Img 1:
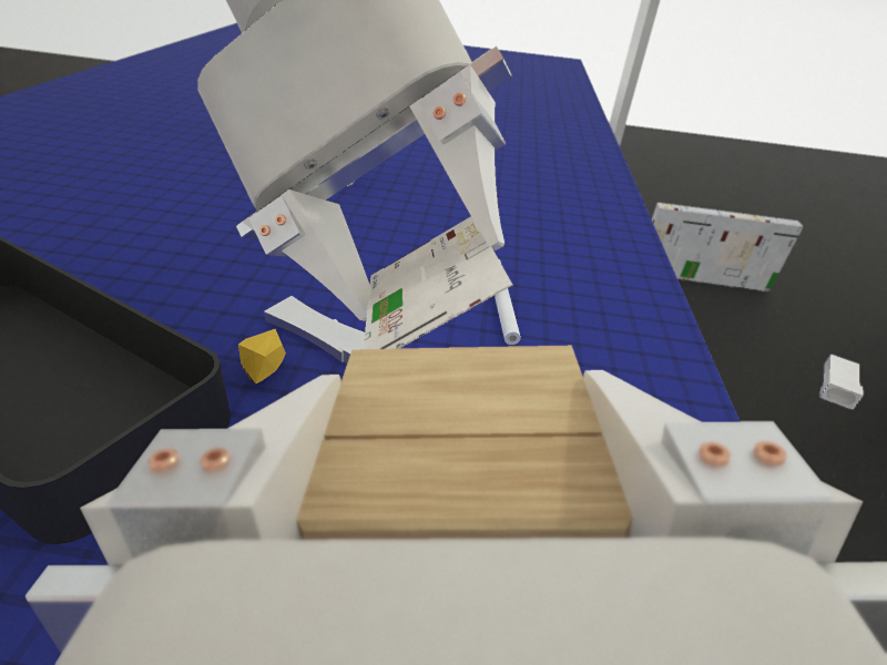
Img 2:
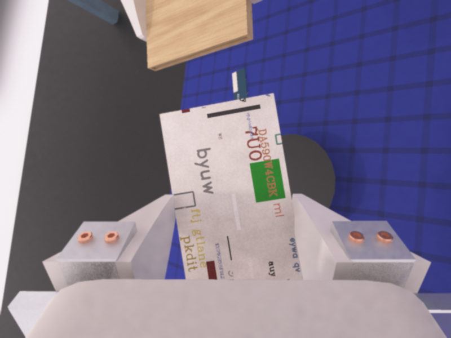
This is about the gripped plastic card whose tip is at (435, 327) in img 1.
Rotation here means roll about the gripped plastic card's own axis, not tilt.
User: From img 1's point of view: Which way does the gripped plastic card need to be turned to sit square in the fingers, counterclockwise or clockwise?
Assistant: Counterclockwise
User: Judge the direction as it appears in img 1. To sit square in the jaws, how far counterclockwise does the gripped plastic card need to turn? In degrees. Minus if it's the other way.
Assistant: 3
